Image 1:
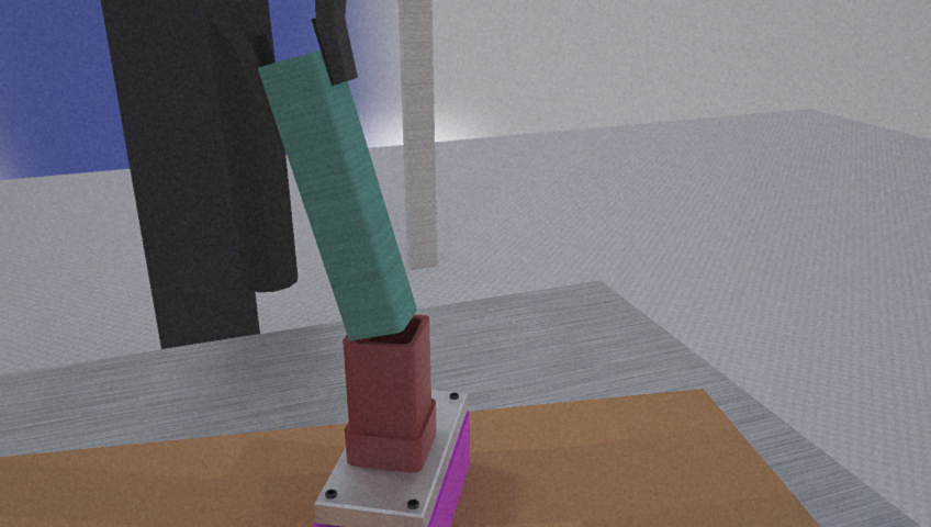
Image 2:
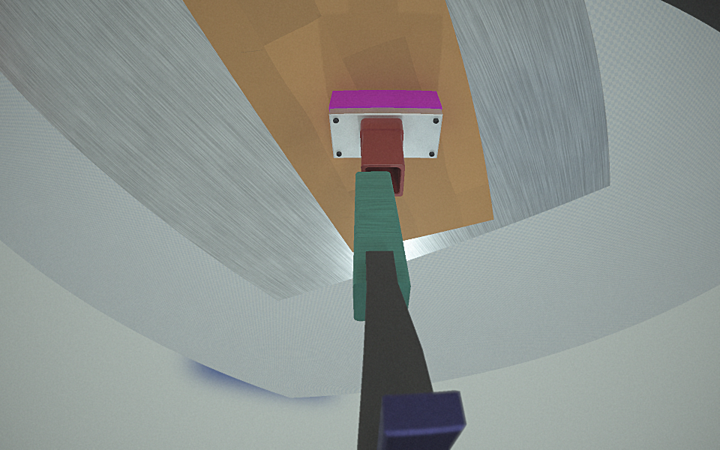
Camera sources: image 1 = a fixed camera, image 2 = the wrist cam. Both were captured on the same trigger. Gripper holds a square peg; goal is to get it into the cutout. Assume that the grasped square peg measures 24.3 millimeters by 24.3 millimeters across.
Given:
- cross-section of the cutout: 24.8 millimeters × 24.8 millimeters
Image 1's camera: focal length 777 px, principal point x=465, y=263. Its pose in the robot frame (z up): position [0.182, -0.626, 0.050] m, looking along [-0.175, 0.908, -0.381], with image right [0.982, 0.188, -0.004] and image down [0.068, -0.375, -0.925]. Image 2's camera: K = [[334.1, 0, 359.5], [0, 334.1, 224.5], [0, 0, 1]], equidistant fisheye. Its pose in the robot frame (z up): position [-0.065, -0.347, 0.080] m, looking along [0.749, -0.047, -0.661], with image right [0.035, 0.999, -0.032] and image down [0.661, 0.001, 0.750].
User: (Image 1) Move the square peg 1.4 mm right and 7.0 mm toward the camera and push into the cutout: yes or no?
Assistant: No. That move goes the wrong way. Swing the square peg's rear end 14° right and 7° toward the camera, pivoting on its tip. Shift the square peg 1.4 mm right and 7.0 mm away from the camera. Then slide it straight in.
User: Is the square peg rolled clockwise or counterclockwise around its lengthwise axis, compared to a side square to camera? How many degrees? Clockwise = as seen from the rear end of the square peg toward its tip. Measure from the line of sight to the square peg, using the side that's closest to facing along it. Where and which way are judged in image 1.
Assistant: clockwise, 25°
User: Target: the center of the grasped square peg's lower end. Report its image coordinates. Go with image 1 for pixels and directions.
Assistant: x=383, y=324
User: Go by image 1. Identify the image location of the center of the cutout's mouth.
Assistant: x=387, y=327
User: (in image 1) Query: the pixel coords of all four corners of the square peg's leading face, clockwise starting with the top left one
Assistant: x=366, y=316, x=418, y=307, x=402, y=332, x=346, y=341
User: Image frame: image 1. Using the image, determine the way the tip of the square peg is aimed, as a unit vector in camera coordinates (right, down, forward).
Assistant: [0.26, 0.92, 0.28]
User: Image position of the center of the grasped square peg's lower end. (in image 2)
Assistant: x=372, y=187
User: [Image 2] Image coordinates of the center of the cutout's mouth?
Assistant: x=382, y=181
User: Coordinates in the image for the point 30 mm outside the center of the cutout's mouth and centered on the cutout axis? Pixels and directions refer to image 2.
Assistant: x=383, y=211
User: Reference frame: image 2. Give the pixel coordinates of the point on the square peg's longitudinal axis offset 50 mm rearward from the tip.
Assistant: x=375, y=226
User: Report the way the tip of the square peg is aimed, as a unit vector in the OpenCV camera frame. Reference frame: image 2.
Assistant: [0.00, -0.55, 0.84]
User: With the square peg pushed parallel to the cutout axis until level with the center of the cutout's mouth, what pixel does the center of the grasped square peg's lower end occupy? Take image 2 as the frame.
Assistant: x=372, y=182
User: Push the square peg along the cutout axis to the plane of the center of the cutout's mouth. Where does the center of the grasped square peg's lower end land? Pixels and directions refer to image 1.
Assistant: x=384, y=335
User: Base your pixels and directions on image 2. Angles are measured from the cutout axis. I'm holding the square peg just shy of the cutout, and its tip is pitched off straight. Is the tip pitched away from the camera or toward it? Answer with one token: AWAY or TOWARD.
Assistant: AWAY
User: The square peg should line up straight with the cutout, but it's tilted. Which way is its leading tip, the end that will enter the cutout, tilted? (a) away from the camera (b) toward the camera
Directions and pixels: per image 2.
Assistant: a
